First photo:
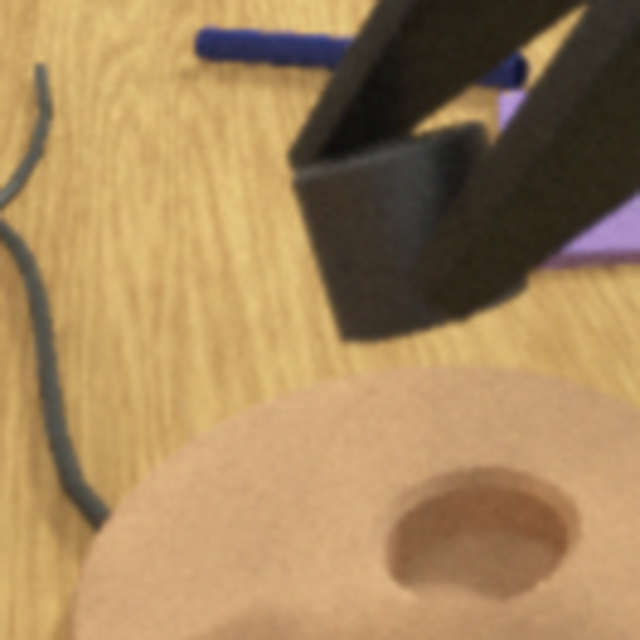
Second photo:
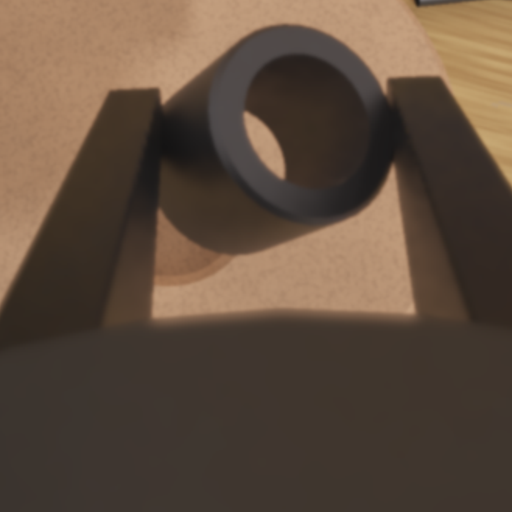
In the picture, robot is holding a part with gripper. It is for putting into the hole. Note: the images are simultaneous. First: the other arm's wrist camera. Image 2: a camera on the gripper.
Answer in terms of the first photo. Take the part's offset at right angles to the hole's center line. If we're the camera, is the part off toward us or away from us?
away from us
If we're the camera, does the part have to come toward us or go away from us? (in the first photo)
toward us
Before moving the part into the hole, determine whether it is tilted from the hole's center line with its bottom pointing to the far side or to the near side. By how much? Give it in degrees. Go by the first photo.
20° to the near side
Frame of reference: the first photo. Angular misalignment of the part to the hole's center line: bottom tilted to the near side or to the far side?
Near side
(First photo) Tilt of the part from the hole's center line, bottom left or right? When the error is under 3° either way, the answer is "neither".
Right
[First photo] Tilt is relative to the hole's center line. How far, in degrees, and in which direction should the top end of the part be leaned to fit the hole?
9° to the right
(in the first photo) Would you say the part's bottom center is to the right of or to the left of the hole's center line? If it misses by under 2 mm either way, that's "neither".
neither
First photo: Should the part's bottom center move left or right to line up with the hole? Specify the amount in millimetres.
1.4 mm right
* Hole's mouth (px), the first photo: (473, 532)
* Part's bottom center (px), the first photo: (433, 310)
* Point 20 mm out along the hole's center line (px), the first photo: (458, 417)
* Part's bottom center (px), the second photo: (230, 165)
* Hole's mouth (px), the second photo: (168, 198)
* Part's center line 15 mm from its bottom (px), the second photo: (278, 137)
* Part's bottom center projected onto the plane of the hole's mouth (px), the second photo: (220, 211)
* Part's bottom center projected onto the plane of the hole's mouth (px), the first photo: (458, 495)
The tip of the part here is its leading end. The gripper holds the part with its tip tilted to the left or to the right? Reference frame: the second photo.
The tip is tilted to the left.
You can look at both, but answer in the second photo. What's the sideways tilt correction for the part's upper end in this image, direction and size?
Left, 22°
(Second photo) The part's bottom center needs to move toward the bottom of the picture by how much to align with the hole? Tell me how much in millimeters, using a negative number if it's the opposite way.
-2.4
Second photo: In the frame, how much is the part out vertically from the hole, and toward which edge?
2.4 mm, toward the bottom edge
